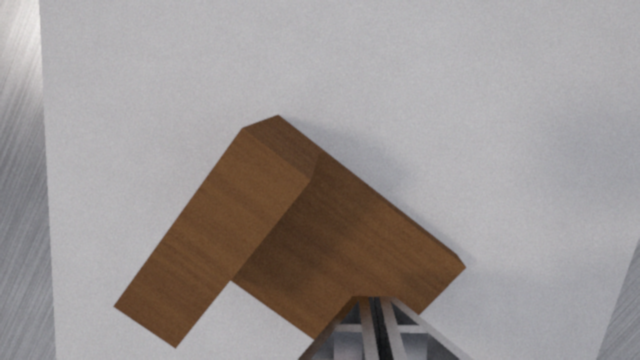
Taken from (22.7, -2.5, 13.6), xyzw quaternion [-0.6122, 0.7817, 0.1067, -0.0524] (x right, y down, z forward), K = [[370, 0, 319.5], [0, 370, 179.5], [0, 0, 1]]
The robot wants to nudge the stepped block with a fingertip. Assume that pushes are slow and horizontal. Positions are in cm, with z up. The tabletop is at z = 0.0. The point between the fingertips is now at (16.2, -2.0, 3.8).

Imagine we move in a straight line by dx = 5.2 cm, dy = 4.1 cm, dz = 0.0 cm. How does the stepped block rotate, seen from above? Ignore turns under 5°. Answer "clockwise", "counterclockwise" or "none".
counterclockwise

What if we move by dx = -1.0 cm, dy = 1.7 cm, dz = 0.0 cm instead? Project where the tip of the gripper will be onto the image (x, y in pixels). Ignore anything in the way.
(327, 353)

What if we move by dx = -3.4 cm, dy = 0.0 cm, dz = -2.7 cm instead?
(385, 349)

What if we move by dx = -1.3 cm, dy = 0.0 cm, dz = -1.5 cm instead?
(377, 321)

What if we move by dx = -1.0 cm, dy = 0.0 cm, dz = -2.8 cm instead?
(371, 292)
